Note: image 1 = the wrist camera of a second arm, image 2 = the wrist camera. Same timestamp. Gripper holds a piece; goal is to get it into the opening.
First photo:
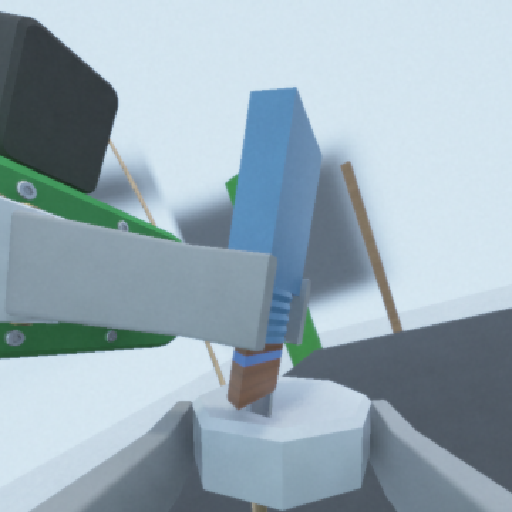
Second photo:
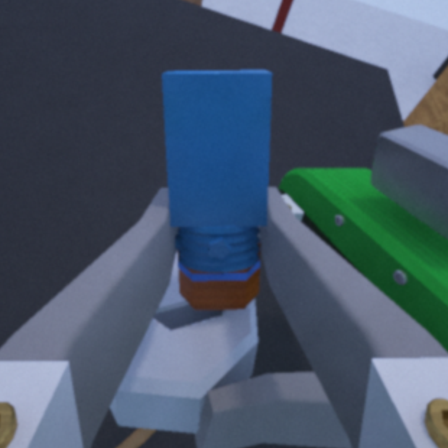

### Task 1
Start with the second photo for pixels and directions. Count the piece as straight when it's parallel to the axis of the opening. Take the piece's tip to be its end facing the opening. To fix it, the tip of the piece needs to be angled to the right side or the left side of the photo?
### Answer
It needs to be angled to the left side.

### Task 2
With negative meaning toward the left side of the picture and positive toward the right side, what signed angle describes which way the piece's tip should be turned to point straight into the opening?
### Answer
-4°

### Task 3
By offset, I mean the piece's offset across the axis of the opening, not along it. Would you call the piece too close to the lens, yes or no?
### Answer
No

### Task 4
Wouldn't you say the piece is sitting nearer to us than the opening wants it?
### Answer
No

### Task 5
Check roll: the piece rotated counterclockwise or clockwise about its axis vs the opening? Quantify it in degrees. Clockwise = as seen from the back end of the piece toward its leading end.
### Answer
clockwise, 20°

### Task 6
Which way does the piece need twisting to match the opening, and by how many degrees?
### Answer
Counterclockwise, 20°

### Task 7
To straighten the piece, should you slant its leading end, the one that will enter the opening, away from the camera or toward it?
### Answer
away

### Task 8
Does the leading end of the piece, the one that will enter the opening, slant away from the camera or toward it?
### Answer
toward

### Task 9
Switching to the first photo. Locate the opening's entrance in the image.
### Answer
(258, 399)

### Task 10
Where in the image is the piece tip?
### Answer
(249, 396)

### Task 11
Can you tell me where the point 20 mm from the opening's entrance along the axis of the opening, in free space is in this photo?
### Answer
(257, 335)

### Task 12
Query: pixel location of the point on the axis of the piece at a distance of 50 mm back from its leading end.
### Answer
(277, 218)

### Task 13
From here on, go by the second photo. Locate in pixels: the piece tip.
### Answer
(219, 302)

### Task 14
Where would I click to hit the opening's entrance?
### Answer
(194, 310)

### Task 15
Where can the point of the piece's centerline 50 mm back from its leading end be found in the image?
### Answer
(217, 155)

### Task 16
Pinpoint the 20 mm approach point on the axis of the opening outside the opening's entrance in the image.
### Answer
(196, 264)

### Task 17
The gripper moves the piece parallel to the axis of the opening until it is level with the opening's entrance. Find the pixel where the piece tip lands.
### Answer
(218, 309)

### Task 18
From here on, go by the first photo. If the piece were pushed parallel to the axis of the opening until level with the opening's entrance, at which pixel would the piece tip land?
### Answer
(250, 407)
